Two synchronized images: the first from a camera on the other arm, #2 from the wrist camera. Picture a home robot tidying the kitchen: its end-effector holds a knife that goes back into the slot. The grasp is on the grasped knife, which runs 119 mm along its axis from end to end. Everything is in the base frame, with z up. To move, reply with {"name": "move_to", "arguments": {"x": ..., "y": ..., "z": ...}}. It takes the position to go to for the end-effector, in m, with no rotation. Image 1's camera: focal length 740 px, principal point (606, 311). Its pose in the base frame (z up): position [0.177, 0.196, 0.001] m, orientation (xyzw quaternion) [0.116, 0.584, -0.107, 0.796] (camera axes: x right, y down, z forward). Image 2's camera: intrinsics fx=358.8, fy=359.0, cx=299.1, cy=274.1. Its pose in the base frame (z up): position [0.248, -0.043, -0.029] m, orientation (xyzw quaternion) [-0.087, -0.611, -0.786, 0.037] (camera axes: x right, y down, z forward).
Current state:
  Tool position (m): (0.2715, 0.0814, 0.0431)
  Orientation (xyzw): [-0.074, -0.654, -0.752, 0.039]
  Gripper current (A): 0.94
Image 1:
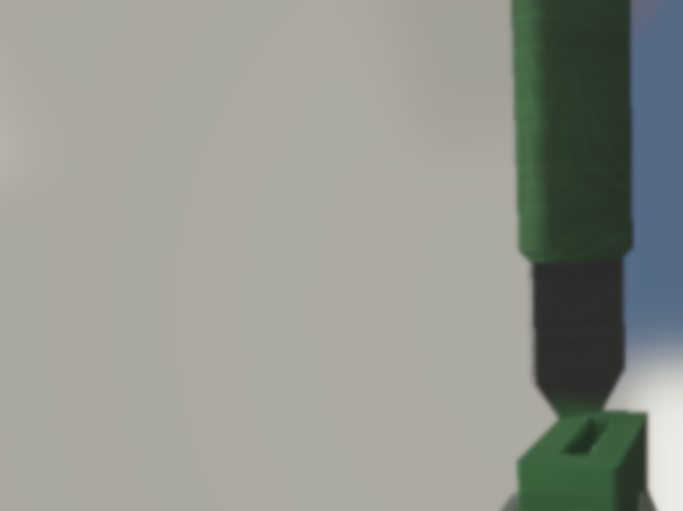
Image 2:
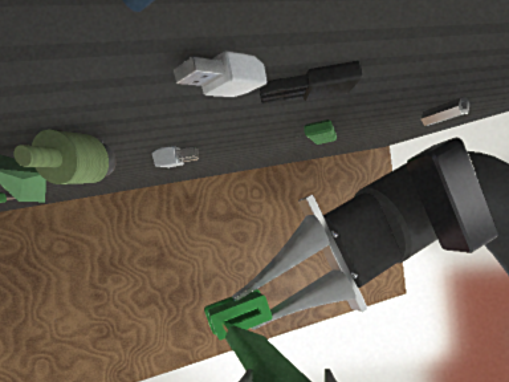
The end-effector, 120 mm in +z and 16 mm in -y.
{"name": "move_to", "arguments": {"x": 0.2715, "y": 0.0654, "z": 0.1631}}
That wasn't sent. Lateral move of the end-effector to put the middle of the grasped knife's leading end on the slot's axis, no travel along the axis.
{"name": "move_to", "arguments": {"x": 0.2663, "y": 0.0841, "z": 0.0394}}
